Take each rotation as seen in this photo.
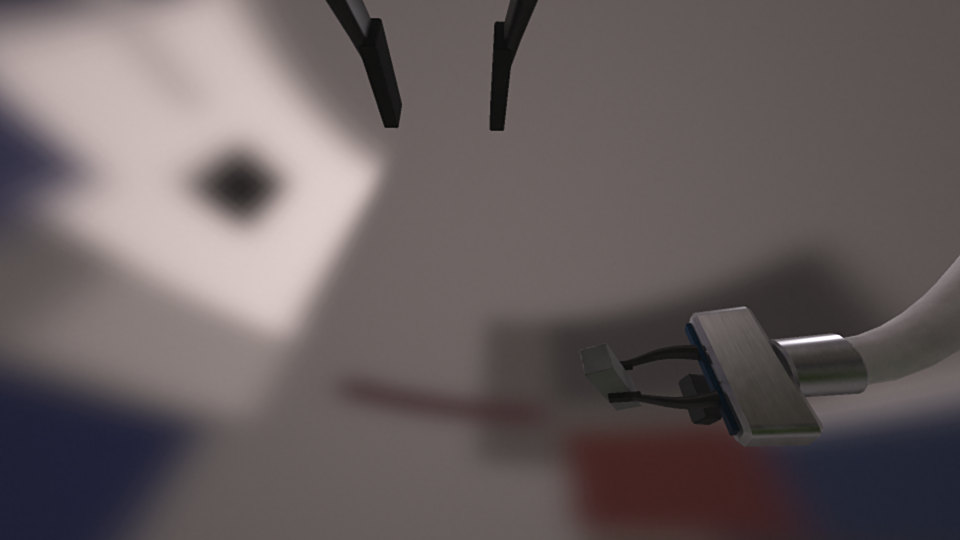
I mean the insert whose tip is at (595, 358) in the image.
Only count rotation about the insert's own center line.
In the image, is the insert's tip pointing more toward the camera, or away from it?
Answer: toward
